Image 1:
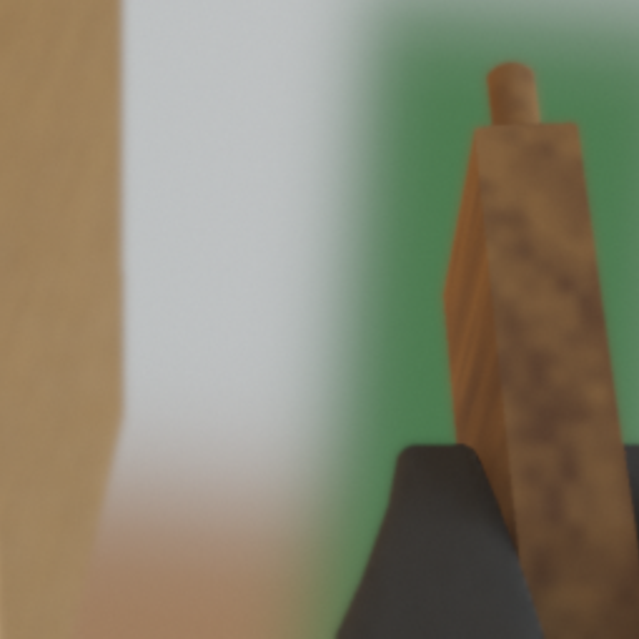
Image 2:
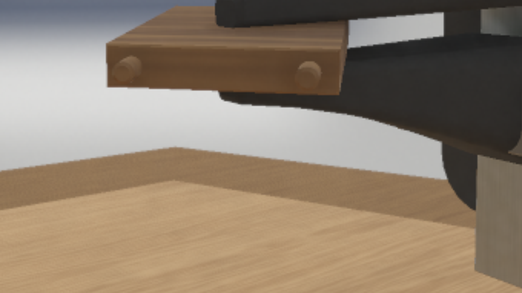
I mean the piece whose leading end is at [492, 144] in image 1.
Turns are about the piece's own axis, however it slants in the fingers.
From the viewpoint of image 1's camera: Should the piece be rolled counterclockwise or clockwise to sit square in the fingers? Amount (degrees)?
2 deg clockwise
